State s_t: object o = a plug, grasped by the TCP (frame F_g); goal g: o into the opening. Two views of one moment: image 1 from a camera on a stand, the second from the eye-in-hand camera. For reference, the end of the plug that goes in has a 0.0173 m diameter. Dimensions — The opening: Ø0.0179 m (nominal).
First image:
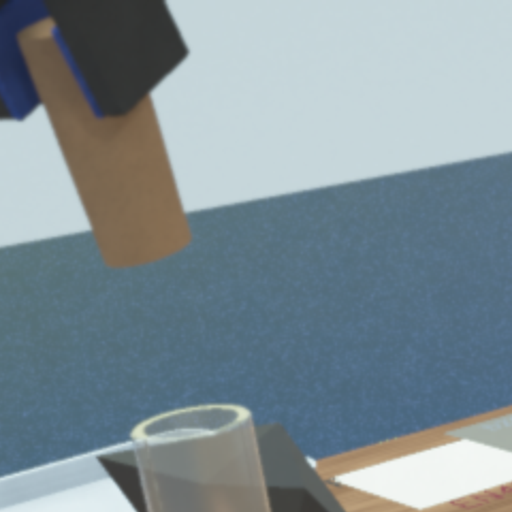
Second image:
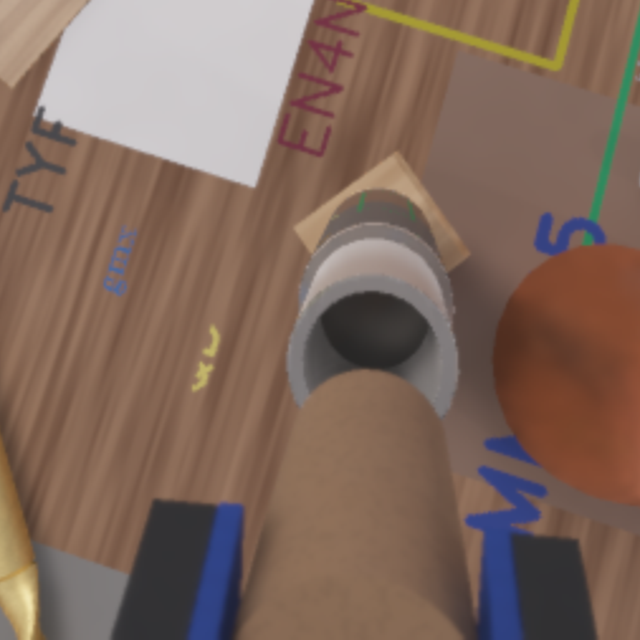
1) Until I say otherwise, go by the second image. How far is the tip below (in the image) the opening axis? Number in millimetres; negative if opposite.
1
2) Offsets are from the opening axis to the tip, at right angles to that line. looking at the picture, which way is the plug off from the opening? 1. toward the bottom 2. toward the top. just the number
1
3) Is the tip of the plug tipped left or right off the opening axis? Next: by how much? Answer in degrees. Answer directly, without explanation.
1 degree right
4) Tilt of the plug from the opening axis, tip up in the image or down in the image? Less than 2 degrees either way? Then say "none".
Up
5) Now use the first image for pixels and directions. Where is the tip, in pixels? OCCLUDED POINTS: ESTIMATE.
(148, 249)
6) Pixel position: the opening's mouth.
(190, 422)
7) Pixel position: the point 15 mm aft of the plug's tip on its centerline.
(119, 164)
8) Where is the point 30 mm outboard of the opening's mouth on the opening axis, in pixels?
(155, 256)
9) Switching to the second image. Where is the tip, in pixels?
(368, 449)
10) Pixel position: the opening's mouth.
(372, 364)
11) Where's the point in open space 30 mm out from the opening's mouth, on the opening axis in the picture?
(368, 429)
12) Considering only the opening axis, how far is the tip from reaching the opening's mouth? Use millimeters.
31 mm
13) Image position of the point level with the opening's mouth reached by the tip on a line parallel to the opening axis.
(372, 376)
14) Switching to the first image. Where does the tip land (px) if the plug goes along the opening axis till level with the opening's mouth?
(185, 425)
